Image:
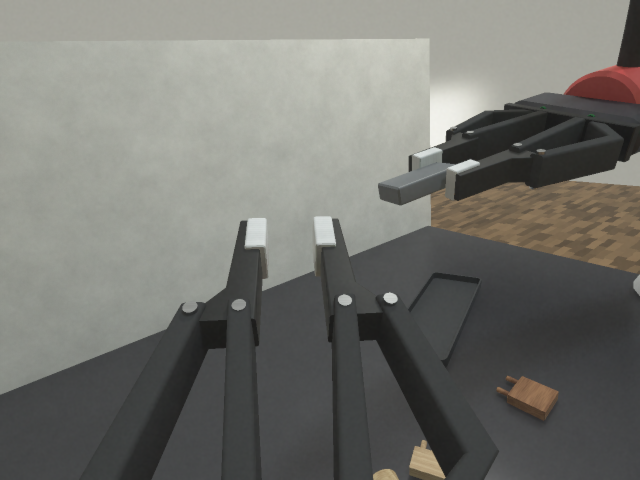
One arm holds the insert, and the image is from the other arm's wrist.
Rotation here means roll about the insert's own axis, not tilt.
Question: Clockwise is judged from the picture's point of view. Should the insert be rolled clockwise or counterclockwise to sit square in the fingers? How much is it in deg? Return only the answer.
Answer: Clockwise, 11 degrees
